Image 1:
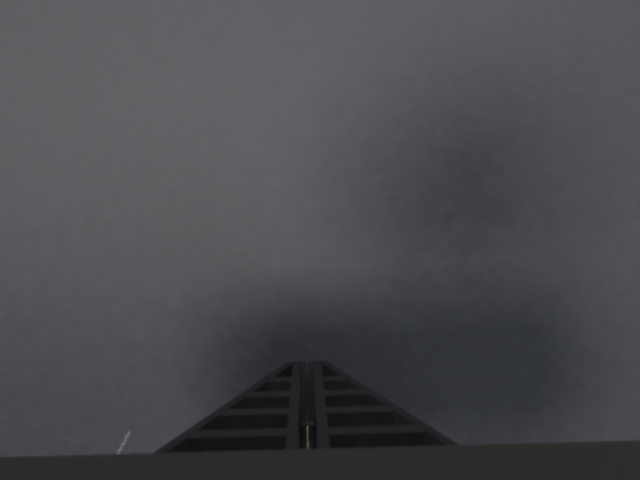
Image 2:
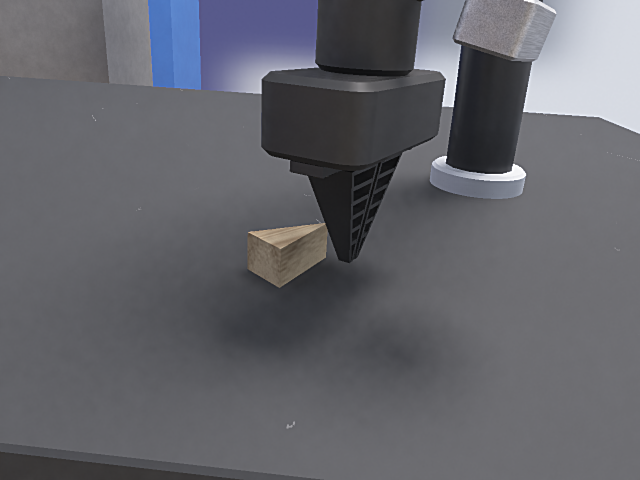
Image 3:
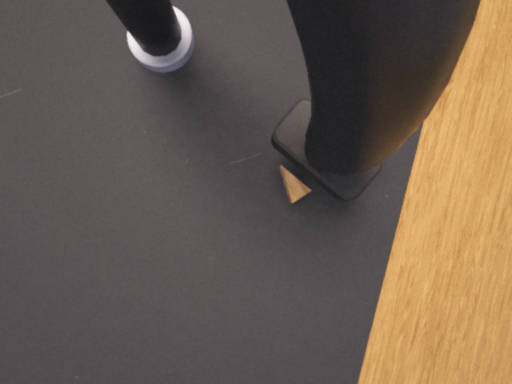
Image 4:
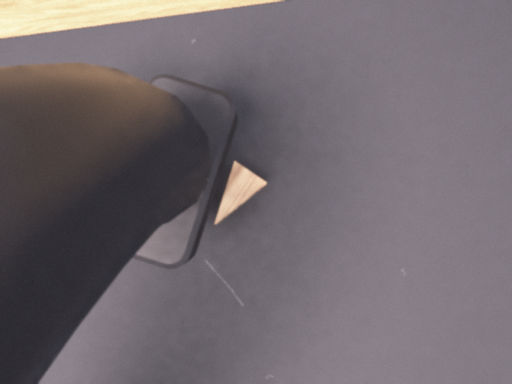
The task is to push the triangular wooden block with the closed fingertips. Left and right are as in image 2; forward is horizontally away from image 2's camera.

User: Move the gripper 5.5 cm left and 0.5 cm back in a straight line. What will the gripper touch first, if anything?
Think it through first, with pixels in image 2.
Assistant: Path of the gripper's tip: (348, 258) to (252, 257)
Height above the table: 1.7 cm to 1.7 cm
After 3.1 cm, a finger hits the triangular wooden block at (281, 248).
Answer: The triangular wooden block
